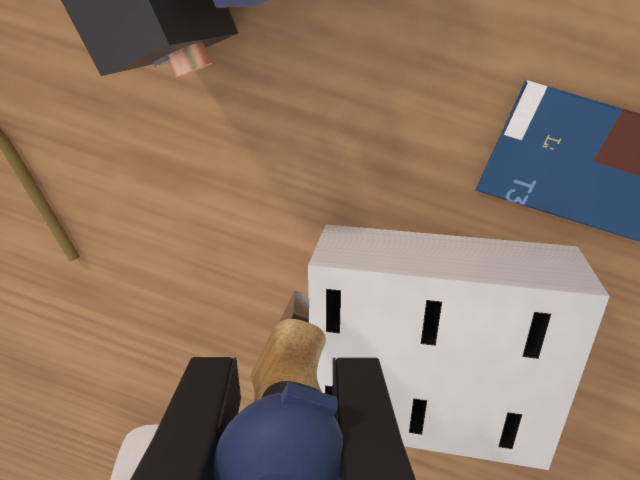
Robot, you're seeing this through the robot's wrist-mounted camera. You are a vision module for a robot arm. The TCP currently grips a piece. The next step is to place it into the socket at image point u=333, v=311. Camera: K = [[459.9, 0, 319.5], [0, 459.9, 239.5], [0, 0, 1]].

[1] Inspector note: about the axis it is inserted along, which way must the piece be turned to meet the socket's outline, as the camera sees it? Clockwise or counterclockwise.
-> counterclockwise
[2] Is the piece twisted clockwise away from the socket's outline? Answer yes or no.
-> Yes
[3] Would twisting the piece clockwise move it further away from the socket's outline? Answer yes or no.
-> Yes
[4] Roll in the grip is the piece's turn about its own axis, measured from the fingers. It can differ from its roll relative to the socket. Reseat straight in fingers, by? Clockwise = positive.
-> -24°
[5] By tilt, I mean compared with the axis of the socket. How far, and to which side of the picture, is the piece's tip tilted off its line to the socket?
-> 11° to the left
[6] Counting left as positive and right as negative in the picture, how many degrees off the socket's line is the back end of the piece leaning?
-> -11°
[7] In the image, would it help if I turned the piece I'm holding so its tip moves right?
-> Yes
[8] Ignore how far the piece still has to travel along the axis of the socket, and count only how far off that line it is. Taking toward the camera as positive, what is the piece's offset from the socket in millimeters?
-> 3.6 mm
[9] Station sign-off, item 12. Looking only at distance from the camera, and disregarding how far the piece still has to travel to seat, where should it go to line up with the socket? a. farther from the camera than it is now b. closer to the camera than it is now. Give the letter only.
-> a
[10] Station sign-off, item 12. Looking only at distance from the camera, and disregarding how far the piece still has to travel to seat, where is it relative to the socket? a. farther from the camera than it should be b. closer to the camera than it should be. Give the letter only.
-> b
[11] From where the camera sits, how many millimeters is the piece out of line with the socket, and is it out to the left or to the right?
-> 11.9 mm, to the left
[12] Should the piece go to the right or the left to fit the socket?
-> It should go to the right.
